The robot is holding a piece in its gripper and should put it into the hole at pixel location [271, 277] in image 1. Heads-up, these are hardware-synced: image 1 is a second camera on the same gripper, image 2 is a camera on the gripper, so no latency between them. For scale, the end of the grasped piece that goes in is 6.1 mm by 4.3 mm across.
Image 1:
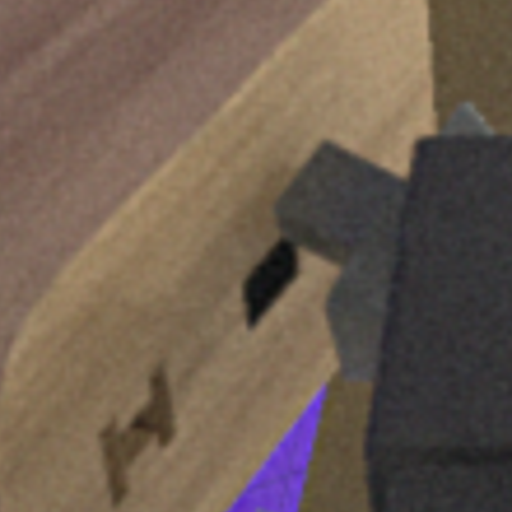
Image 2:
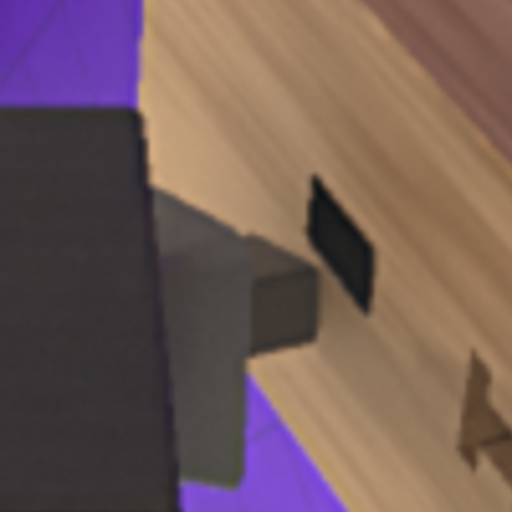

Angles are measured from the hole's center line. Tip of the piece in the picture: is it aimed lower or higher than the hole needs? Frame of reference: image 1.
higher

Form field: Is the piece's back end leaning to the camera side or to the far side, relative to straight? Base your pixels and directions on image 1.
The back end leans 5° to the far side.

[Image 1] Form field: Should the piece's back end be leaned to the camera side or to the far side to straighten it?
The back end should be leaned 5° to the camera side.

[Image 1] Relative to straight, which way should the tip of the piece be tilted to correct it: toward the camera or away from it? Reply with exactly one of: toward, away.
away

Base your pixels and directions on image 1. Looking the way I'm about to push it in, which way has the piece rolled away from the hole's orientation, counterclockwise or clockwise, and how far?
Counterclockwise, 19°.

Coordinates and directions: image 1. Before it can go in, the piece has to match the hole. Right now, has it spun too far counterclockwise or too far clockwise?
counterclockwise

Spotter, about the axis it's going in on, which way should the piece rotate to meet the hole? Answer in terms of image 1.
Clockwise

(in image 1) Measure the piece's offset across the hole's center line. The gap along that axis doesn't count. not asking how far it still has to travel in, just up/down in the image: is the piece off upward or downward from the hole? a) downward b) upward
b
